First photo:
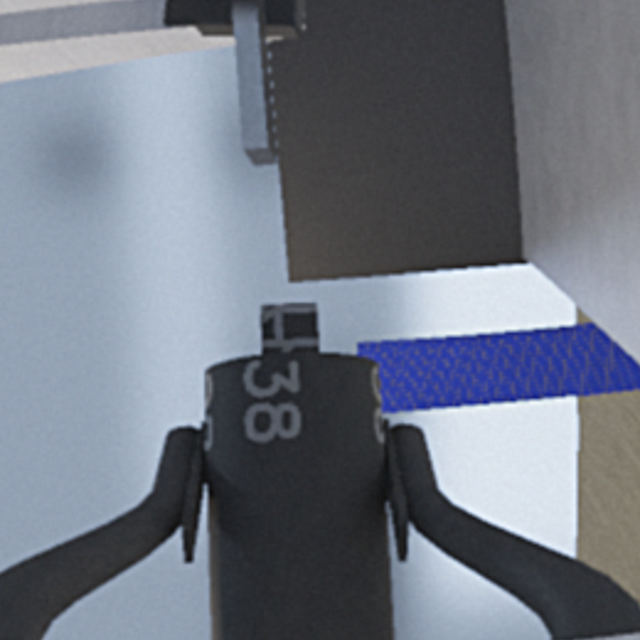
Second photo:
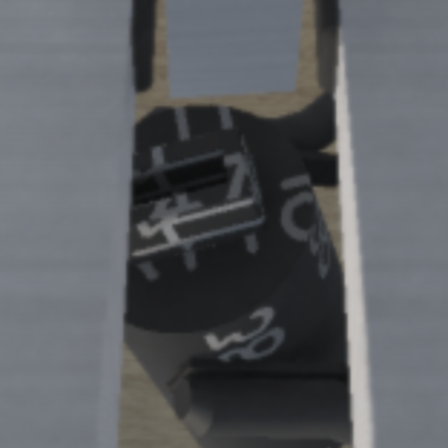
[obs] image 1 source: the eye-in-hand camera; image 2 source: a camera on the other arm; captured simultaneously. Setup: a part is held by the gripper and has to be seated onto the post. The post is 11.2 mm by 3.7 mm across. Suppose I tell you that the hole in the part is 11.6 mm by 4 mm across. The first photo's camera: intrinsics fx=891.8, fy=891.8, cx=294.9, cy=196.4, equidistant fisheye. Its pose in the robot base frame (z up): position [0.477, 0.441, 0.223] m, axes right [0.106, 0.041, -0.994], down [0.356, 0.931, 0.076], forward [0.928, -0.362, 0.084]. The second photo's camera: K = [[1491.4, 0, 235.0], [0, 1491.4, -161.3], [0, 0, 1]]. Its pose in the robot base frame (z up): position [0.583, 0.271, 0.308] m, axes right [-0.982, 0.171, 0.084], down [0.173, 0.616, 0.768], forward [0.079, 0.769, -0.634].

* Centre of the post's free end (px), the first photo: (260, 157)
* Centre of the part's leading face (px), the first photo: (289, 317)
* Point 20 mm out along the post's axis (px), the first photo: (271, 290)
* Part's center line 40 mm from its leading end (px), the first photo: (300, 583)
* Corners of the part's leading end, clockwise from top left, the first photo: (259, 303), (317, 301), (316, 328), (264, 330)
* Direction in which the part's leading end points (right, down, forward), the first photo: [-0.04, -0.92, 0.39]
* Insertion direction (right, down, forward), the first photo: [-0.09, -0.98, 0.19]
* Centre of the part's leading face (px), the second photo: (171, 179)
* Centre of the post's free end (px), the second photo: (231, 76)
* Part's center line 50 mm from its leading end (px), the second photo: (260, 347)
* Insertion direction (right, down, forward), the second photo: [0.01, -0.62, -0.79]
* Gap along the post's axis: 24 mm
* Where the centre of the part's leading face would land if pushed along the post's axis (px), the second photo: (165, 64)
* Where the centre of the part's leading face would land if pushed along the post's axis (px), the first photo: (276, 164)
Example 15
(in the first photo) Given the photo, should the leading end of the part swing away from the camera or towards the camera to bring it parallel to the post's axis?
Towards
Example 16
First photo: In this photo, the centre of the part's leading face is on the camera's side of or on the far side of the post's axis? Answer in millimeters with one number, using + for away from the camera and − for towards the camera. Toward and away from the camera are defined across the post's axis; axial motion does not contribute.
6
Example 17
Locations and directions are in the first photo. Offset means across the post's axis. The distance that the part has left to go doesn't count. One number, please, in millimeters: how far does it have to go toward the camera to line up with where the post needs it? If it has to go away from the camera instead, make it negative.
+6 mm
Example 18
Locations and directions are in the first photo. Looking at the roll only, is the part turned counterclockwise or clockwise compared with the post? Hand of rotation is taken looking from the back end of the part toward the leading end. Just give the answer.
Clockwise
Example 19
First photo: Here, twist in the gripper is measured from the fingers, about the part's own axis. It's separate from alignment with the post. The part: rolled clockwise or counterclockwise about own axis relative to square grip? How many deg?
0°
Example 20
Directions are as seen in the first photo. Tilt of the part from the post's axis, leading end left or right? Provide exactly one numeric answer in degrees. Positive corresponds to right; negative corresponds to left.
3
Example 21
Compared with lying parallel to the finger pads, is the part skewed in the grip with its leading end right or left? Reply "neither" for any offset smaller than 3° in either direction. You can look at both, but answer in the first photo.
neither
